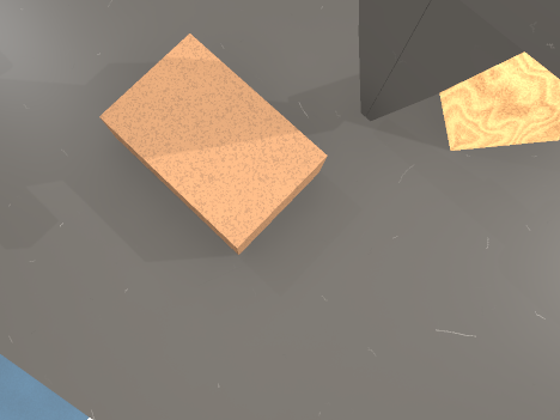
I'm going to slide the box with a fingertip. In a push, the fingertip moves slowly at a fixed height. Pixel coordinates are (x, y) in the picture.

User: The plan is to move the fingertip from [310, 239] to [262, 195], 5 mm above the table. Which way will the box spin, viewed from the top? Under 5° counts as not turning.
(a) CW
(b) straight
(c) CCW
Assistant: b
